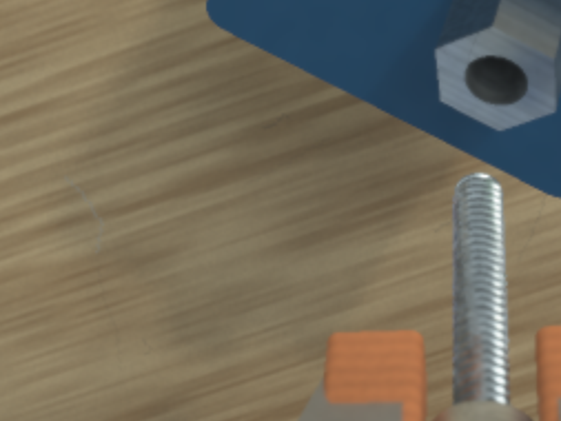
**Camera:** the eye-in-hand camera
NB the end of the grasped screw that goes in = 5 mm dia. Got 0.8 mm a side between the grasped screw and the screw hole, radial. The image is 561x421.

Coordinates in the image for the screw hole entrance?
(496, 80)
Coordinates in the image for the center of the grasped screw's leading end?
(478, 191)
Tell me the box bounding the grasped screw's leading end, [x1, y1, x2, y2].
[454, 171, 502, 210]
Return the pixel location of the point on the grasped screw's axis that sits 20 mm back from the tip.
(480, 325)
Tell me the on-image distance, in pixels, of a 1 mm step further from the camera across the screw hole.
7.3
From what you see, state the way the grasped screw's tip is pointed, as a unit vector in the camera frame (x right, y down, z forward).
[0.02, -0.63, 0.78]
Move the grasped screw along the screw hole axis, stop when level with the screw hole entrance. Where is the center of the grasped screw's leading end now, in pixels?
(496, 129)
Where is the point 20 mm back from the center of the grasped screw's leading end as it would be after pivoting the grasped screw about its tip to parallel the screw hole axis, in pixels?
(433, 346)
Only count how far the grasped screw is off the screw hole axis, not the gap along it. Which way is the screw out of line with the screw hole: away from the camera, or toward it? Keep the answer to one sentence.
It is out of line away from the camera.
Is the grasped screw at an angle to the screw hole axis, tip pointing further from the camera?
Yes
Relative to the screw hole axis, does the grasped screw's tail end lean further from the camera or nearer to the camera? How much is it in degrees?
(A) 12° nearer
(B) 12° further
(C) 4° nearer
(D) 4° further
A
